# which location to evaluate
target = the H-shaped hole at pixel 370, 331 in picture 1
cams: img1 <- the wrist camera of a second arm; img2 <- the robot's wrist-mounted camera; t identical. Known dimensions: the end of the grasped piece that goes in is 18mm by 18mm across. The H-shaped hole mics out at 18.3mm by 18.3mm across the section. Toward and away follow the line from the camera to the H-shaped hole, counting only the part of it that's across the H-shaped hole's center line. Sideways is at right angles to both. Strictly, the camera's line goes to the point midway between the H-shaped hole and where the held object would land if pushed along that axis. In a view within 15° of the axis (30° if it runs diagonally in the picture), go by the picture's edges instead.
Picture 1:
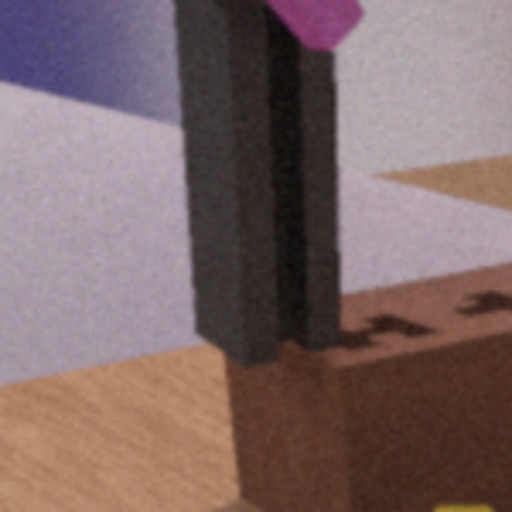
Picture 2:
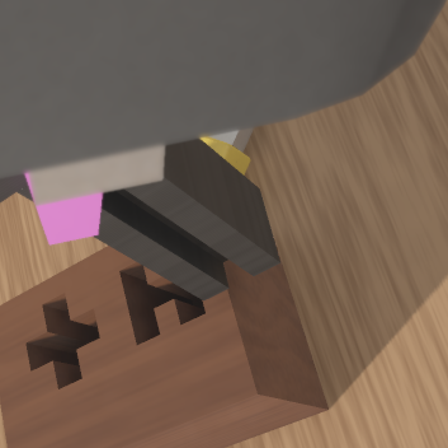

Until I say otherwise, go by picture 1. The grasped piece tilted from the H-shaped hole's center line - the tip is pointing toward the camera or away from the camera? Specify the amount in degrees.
away, 7°
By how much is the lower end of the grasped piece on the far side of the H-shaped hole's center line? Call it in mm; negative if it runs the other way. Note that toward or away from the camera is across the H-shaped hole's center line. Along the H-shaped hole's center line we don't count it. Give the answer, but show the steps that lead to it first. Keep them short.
Picture 1: tip at (268, 340), H-shaped hole at (370, 331)
Picture 2: tip at (232, 244), H-shaped hole at (160, 291)
Let g be the gap along the axis, d the offset away from picture 1's camera, and s the offset to the right in picture 1
s ≈ -17.4 mm
In picture 1 it looks -0.3 mm out along the axis: 0.97 g + 0.25 d + 0.01 s = -0.3
In picture 2 it looks -13.7 mm across the axis (down is positive): 0.98 d + 0.22 s = -13.7
Solving: g = 2.5 mm, d = -10.1 mm
So: -10.1
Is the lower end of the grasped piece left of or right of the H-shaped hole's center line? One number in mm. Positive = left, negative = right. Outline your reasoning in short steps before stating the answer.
Tip at (268, 340), H-shaped hole at (370, 331)
Gap along the axis ≈ 2.4 mm
Pushed straight in, it lands at (269, 354)
Its miss has a component of 102.8 px left
Scale that way ≈ 5.89 px/mm
Offset = 102.8 / 5.89 = 17.5 mm
So: 17.5
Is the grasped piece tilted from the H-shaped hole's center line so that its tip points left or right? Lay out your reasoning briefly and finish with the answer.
Tip at (268, 340)
50 mm back along its center line: (254, 31)
If it were straight, that would be at (236, 26)
The difference has a component of 19.0 px right
At about 6.56 px/mm, that's 19.0 / 6.56 = 2.9 mm
Its tail end leans asin(2.9 / 50) = 3° that way, so its tip points left
So: left
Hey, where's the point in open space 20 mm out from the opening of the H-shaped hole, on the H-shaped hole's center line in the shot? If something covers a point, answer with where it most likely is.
(362, 216)
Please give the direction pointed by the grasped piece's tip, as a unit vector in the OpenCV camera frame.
[-0.02, 0.87, 0.49]
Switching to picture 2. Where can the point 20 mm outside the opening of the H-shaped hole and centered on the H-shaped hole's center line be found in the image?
(104, 271)
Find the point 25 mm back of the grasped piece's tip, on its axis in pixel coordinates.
(160, 194)
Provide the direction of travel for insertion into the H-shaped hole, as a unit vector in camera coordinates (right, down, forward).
[0.58, 0.19, 0.79]
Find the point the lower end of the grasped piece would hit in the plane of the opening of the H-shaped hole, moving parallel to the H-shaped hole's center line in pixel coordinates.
(237, 247)
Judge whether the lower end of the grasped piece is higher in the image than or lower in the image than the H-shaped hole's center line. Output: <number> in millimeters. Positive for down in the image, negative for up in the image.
-14.7
